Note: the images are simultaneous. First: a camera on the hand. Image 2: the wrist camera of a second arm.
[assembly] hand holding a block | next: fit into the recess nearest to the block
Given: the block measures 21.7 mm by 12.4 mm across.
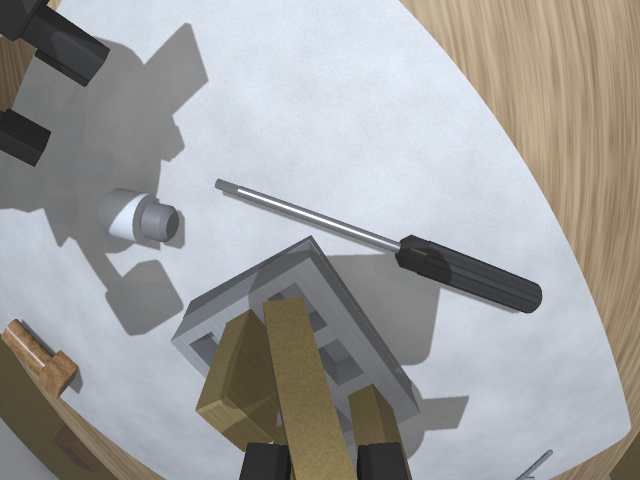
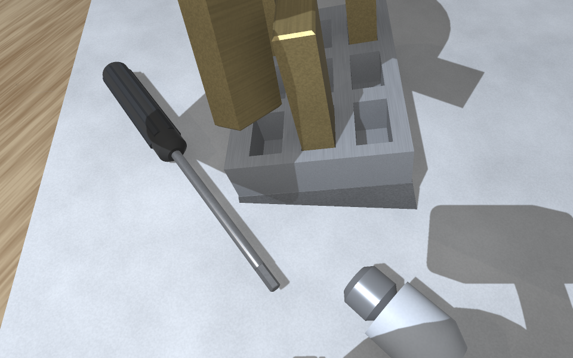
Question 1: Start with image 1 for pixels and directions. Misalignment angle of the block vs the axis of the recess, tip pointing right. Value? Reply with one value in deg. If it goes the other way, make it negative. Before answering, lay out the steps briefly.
Tip at (283, 320)
50 mm back along its center line: (318, 469)
If it were straight, that would be at (271, 442)
The difference has a component of 50.4 px right
At about 4.47 px/mm, that's 50.4 / 4.47 = 11.3 mm
Its tail end leans asin(11.3 / 50) = 13° that way, so its tip points left
Final answer: -13
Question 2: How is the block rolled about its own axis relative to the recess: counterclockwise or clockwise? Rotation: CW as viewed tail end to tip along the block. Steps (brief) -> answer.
Across its tip, its midline runs from (267, 322) to (299, 318)
Matched to the recess, that would run from (270, 327) to (297, 312)
So it's rolled about 32° clockwise
Final answer: Clockwise
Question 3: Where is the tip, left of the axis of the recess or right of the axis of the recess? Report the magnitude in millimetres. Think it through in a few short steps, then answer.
Tip at (283, 320), recess at (297, 312)
Gap along the axis ≈ 18.7 mm
Pushed straight in, it lands at (286, 294)
Its miss has a component of 12.4 px left
Scale that way ≈ 2.65 px/mm
Offset = 12.4 / 2.65 = 4.7 mm
Final answer: Left, 4.7 mm
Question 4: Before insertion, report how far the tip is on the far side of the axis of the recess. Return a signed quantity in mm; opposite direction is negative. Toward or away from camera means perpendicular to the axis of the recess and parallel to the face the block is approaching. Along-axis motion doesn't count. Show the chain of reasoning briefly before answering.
Image 1: tip at (283, 320), recess at (297, 312)
Image 2: tip at (249, 116), recess at (267, 132)
Let g be the gap along the axis, d the offset away from image 1's camera, and s the offset to the right in image 1
s ≈ -4.7 mm
In image 1 it looks 2.8 mm out along the axis: 0.5 g + 0.86 d + 0.03 s = 2.8
In image 2 it looks -3.8 mm across the axis (right is positive): 0.84 d - 0.54 s = -3.8
Solving: g = 18.9 mm, d = -7.5 mm
Final answer: -7.5
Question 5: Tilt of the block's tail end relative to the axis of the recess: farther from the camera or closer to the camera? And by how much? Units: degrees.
Farther, 18 degrees
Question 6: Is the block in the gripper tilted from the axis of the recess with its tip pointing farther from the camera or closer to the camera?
Closer
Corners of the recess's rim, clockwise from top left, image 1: (266, 299), (295, 282), (327, 325), (299, 340)
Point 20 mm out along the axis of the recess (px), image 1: (296, 342)
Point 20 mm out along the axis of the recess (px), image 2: (253, 96)
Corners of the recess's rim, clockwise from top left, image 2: (254, 114), (284, 111), (281, 153), (248, 156)
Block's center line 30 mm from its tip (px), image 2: (228, 27)
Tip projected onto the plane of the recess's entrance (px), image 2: (263, 150)
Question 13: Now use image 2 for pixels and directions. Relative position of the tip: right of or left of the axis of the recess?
Left
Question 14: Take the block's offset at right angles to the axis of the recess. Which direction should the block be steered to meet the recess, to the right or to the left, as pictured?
It should be steered to the right.
